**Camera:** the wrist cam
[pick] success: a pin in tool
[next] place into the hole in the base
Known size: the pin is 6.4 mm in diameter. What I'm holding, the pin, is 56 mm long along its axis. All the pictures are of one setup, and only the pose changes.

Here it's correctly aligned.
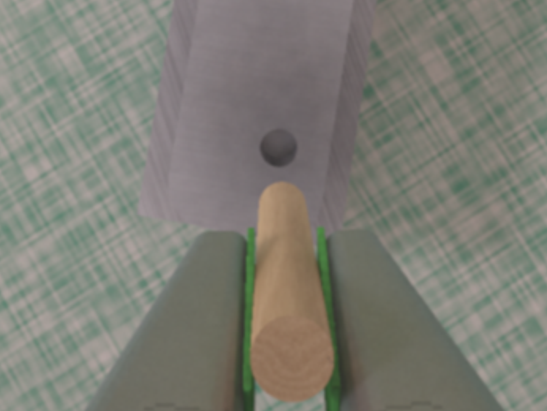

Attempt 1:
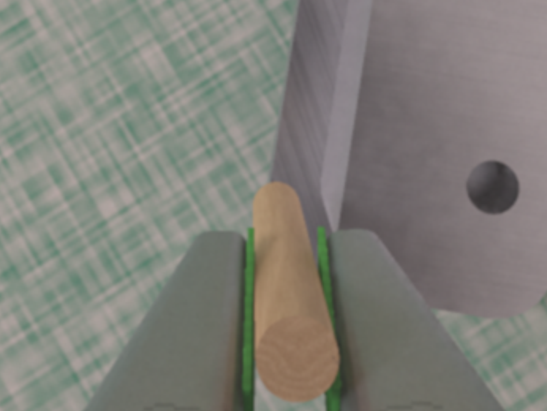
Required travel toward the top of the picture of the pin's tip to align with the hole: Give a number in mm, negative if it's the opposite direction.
+2.3

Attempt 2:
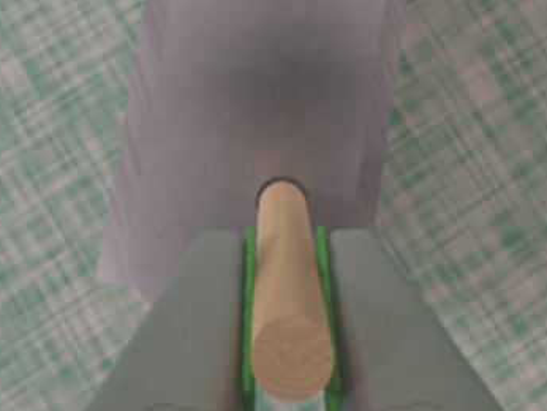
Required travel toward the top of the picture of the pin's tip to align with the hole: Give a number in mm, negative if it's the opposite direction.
0.0

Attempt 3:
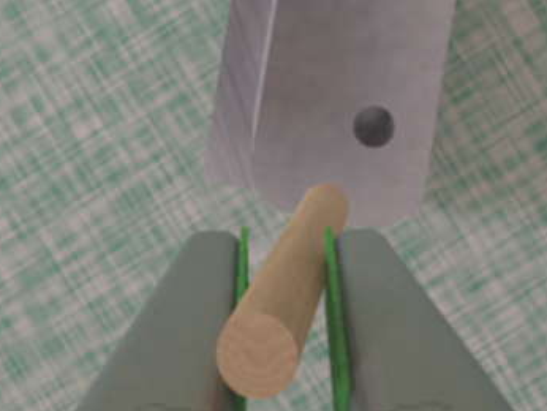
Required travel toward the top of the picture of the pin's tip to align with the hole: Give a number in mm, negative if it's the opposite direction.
+2.8

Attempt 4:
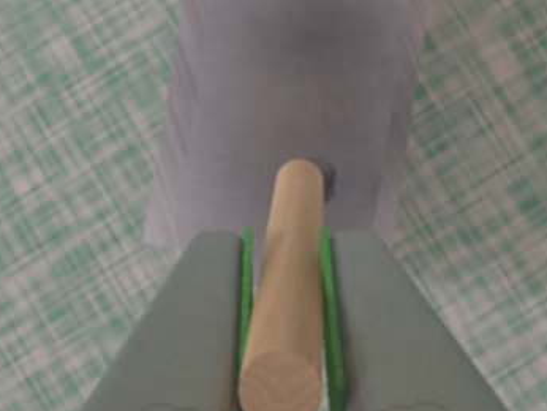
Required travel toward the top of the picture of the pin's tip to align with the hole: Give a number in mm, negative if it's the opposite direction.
-3.3

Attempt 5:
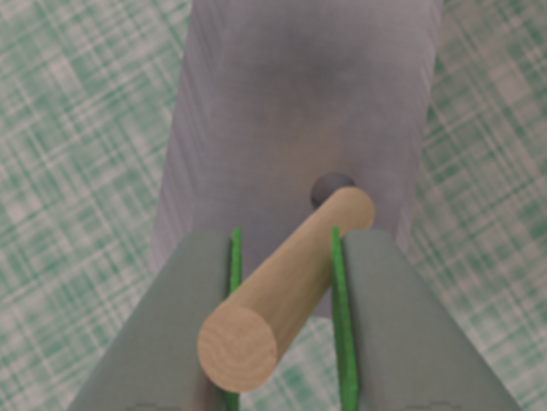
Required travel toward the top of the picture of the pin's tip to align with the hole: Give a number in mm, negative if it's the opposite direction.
-0.4

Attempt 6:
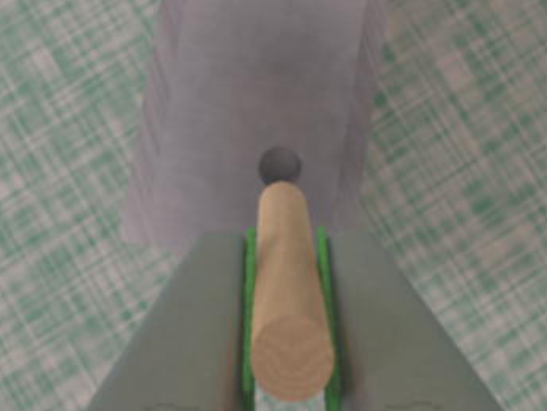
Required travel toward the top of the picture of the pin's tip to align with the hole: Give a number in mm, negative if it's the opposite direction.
+0.4

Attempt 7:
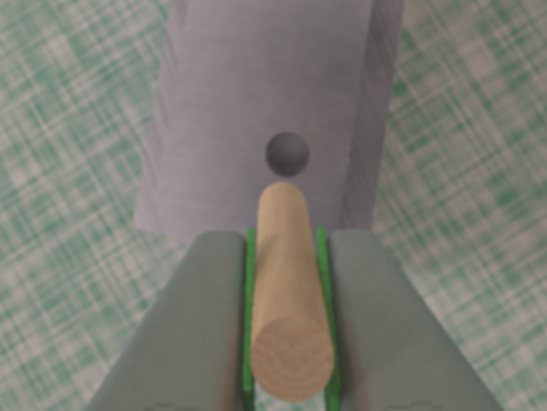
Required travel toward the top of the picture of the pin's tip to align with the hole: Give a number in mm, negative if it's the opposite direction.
+3.2
